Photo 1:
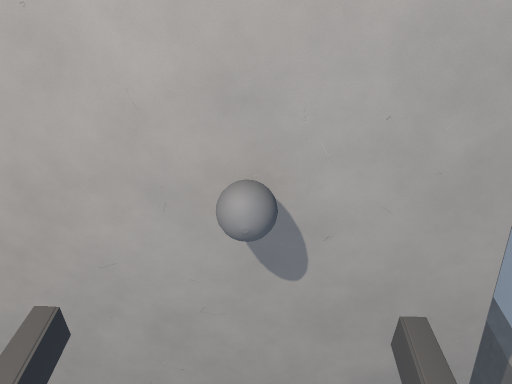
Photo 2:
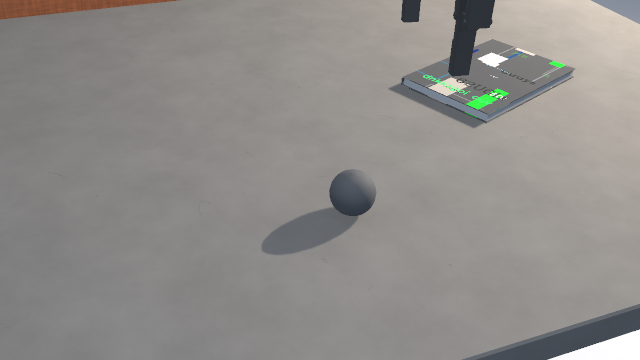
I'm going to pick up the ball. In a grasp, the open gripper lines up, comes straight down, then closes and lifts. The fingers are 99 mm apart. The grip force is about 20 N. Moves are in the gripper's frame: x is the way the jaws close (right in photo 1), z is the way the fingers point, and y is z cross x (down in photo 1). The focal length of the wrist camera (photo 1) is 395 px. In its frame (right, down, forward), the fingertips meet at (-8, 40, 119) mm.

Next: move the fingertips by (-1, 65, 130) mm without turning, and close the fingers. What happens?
It's held firmly, and lifts cleanly.
